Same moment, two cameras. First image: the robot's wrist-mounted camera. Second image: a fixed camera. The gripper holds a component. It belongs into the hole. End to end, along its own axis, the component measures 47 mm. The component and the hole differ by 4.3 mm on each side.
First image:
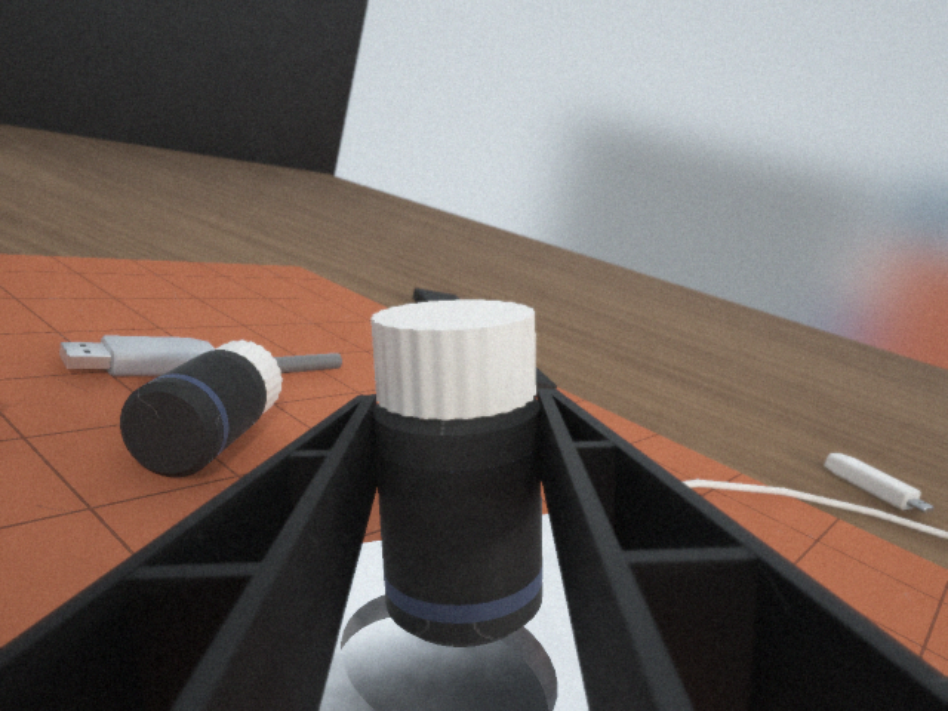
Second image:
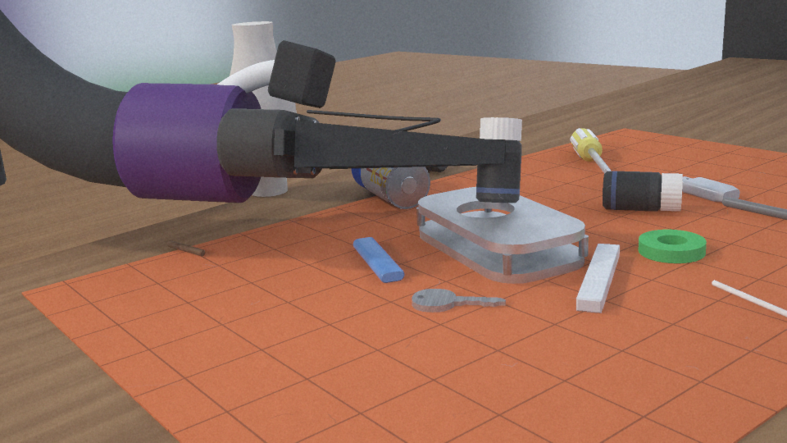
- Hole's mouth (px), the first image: [450, 657]
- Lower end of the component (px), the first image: [464, 606]
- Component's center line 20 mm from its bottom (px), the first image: [460, 488]
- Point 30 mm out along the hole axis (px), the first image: [500, 479]
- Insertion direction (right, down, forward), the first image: [-0.24, 0.94, 0.26]
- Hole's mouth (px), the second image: [485, 208]
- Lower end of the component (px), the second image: [497, 202]
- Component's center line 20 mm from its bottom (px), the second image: [499, 166]
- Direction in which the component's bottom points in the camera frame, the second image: [-0.04, 1.00, 0.05]
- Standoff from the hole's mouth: 4.3 mm
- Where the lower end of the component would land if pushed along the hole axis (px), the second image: [497, 209]
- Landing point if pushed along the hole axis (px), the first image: [458, 628]
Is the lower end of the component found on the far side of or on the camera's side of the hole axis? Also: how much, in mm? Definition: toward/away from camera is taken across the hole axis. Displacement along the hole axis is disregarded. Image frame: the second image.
1.7 mm to the camera's side
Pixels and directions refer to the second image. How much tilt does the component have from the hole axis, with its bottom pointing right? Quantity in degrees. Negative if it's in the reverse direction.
-4
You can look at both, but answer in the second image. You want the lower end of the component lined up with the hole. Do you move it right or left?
Left
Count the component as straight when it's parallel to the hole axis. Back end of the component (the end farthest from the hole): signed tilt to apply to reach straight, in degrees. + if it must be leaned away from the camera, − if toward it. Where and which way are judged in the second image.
-16°
